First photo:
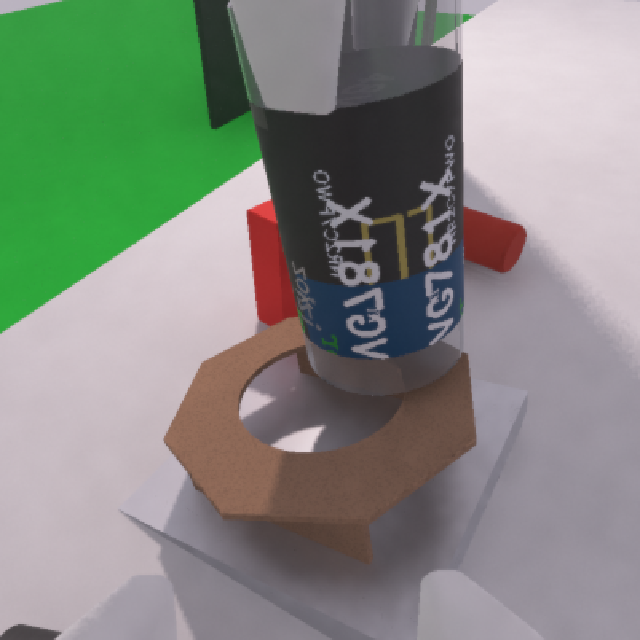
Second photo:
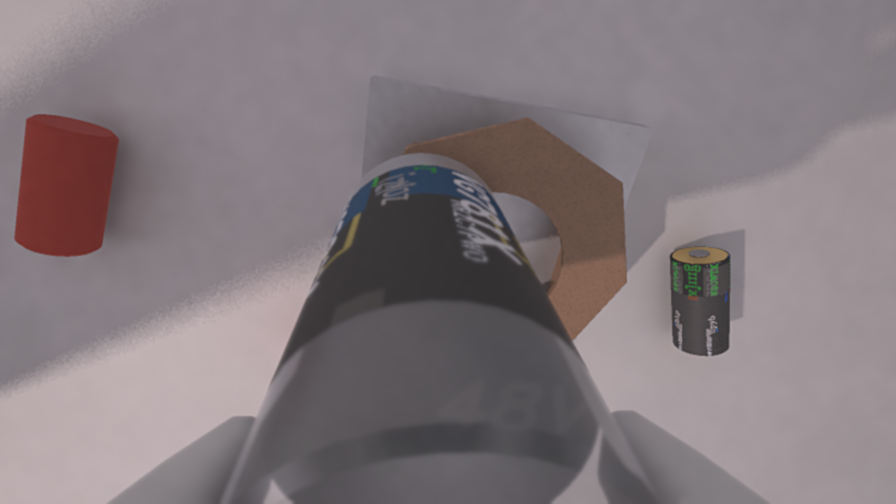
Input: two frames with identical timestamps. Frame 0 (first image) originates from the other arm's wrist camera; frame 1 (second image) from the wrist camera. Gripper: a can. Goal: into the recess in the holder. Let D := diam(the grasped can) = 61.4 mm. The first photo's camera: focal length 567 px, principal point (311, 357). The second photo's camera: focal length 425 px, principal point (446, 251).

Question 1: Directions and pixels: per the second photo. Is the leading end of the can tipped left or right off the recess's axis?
left

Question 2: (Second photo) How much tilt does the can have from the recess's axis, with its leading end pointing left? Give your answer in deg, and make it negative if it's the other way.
2.6

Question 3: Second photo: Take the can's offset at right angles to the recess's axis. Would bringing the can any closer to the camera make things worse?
Yes

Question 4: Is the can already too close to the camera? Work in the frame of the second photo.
Yes

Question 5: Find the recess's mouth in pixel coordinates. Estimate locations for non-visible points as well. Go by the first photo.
(320, 390)

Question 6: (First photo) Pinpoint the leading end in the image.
(384, 345)

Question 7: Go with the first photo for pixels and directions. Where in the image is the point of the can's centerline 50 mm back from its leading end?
(371, 232)

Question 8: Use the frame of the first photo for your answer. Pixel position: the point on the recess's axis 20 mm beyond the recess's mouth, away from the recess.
(311, 348)

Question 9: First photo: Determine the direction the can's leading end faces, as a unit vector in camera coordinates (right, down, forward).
[0.17, 0.77, 0.62]

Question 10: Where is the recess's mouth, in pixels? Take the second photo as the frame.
(487, 264)

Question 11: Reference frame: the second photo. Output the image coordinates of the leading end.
(422, 229)

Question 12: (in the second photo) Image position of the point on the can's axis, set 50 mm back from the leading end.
(425, 296)

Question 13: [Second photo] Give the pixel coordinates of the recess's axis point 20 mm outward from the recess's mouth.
(493, 289)

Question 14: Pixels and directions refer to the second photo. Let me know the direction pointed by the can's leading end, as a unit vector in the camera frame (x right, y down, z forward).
[-0.07, -0.43, 0.90]

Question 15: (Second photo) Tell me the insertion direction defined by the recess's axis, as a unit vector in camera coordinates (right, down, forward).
[-0.03, -0.44, 0.90]

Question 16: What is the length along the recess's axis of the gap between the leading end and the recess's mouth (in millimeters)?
4 mm

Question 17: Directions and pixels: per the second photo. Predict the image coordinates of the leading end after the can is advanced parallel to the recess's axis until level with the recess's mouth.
(422, 226)

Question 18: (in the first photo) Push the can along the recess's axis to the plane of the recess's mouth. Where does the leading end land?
(385, 353)
